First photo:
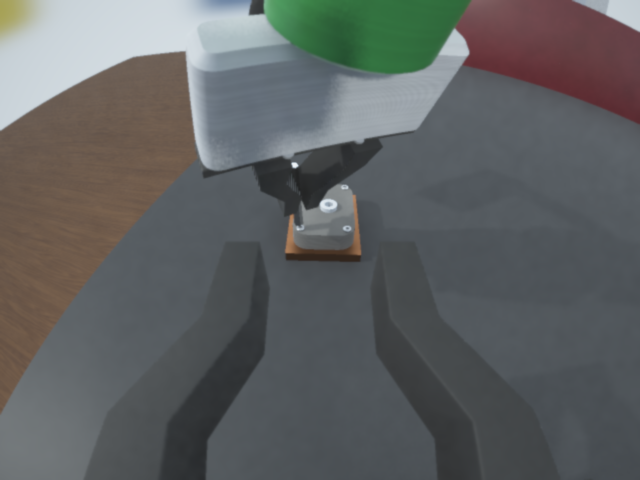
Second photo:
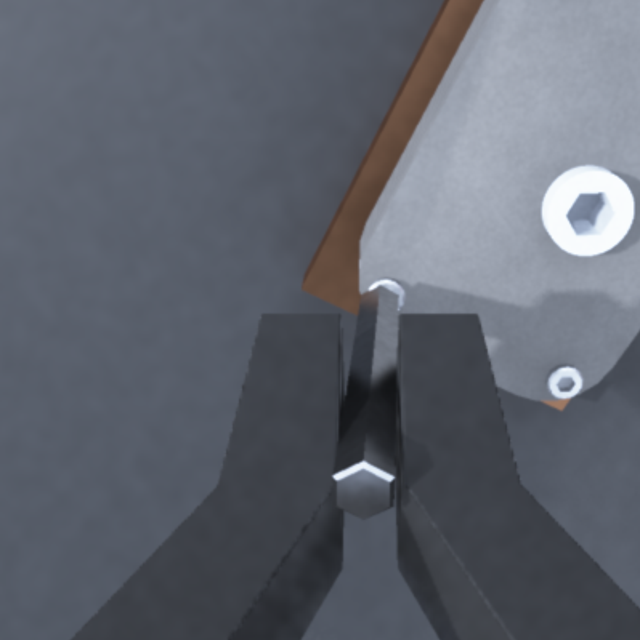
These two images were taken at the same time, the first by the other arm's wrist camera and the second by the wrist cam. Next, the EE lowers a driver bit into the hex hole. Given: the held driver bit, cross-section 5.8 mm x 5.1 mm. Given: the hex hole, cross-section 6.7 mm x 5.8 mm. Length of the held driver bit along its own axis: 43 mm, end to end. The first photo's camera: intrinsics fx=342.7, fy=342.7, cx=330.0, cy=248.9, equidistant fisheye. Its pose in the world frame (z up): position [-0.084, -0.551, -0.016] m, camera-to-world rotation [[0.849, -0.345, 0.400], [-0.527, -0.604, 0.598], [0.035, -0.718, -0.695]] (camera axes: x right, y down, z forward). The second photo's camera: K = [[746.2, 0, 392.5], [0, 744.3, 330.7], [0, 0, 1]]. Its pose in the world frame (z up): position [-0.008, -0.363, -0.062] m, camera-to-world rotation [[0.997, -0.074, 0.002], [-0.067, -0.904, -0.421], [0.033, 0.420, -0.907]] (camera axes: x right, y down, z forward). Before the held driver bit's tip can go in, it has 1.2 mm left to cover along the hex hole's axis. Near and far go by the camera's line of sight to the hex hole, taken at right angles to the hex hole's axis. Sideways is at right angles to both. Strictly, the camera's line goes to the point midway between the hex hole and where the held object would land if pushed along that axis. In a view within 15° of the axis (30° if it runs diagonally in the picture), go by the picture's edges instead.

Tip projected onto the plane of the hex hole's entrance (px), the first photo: [298, 225]
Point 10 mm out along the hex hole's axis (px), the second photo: [613, 237]
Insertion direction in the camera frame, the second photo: [-0.03, -0.42, 0.91]
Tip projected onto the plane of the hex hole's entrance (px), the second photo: [379, 300]
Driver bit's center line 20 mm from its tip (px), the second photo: [374, 369]
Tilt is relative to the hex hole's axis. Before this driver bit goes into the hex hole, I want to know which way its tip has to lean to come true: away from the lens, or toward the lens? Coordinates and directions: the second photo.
Toward the lens
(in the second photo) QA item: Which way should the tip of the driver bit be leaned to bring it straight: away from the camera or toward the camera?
The tip should be leaned 2° toward the camera.
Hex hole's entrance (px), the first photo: [328, 204]
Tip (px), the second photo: [380, 304]
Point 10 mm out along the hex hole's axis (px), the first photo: [329, 192]
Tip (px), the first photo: [298, 224]
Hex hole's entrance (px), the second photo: [590, 214]
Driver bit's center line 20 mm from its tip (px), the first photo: [296, 198]
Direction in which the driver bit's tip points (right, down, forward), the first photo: [0.02, 0.72, 0.70]
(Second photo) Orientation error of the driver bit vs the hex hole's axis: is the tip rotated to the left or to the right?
Right
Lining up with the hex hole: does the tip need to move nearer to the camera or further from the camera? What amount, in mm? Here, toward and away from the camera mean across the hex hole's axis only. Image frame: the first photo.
22.8 mm further
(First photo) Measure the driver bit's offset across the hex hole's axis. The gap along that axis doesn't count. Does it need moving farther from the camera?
Yes.
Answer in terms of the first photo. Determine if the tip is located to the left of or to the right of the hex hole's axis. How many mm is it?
19.6 mm left
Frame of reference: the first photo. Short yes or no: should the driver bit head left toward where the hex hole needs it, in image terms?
No
